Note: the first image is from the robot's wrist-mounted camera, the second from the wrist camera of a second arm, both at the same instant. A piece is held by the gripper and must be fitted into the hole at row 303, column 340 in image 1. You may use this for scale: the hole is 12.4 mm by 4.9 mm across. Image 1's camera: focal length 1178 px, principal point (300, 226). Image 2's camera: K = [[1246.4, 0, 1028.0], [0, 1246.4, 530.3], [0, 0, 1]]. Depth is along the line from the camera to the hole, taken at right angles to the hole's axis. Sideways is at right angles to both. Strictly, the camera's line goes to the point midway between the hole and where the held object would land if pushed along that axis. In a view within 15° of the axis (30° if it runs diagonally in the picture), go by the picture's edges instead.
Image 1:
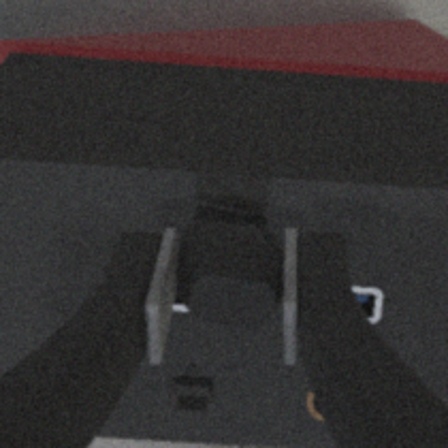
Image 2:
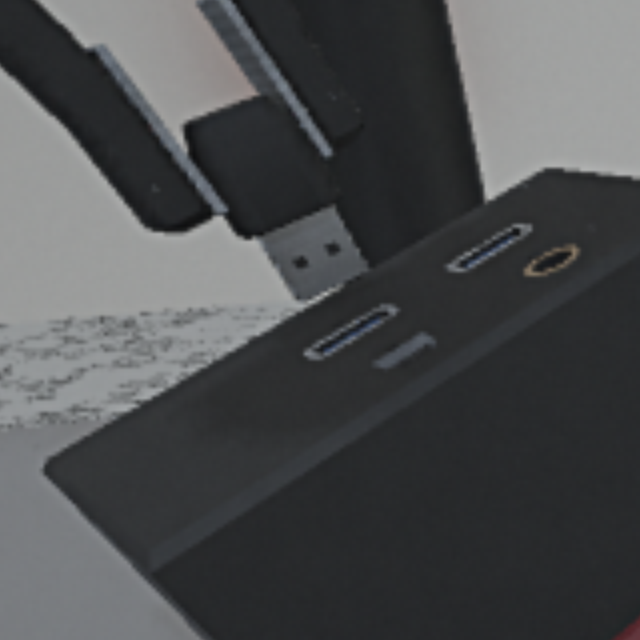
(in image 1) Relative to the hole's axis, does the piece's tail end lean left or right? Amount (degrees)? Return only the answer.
right, 4°
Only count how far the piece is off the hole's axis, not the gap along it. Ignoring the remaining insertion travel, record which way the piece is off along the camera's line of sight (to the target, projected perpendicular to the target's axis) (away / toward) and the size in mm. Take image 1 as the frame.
Toward, 16.8 mm
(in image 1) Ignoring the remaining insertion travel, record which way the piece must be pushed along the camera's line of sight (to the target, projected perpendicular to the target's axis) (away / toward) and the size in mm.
Away, 16.8 mm
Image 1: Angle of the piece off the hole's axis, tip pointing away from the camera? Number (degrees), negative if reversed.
2
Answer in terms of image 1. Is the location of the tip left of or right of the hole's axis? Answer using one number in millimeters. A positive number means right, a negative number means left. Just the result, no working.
-19.7
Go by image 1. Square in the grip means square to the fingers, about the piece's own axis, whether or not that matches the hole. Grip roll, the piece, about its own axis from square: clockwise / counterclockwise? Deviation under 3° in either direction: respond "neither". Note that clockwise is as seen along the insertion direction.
clockwise
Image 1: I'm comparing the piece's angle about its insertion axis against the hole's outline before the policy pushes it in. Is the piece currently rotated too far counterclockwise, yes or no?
No.
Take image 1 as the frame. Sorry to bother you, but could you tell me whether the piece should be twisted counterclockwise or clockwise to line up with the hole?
Counterclockwise
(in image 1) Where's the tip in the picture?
(229, 222)
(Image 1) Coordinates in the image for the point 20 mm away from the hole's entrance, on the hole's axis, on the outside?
(343, 364)
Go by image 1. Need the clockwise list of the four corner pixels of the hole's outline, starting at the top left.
(306, 289), (376, 293), (373, 317), (304, 313)
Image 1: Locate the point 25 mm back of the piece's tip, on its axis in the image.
(231, 288)
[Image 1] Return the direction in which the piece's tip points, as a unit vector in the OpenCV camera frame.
[-0.07, -0.40, 0.91]
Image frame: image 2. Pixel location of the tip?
(333, 285)
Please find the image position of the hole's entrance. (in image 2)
(490, 248)
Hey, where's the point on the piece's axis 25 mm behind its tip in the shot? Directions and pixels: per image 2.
(242, 138)
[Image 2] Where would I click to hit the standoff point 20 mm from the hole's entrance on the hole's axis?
(421, 134)
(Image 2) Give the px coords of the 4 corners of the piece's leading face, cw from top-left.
(295, 300), (365, 268), (372, 271), (300, 304)
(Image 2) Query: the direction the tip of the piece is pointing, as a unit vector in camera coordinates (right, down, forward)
[0.26, 0.80, 0.54]
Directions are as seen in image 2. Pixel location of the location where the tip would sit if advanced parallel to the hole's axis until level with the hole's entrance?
(344, 300)
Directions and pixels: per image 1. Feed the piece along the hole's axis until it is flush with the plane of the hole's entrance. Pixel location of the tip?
(230, 215)
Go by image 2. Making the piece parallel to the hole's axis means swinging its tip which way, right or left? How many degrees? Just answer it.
right, 3°
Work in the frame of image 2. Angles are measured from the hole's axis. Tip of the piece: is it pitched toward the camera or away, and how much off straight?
Toward, 3°
